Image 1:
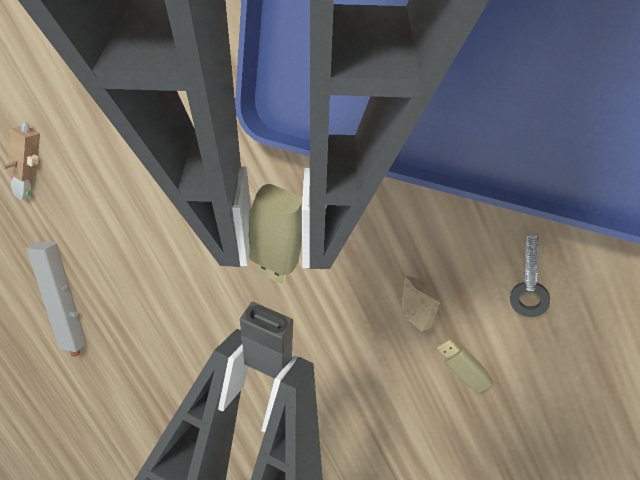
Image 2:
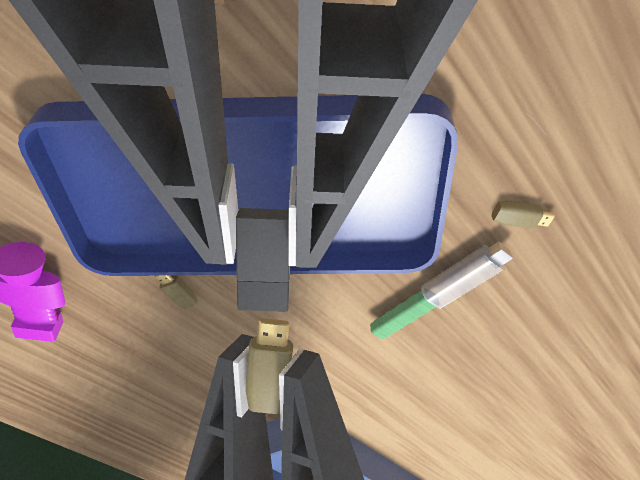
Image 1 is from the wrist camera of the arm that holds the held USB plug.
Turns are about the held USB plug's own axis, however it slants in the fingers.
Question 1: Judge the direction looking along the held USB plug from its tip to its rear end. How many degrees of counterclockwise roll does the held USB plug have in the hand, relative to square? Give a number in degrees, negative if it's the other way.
23
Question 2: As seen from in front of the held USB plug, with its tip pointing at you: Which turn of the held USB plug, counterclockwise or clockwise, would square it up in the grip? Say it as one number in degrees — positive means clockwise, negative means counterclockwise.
23
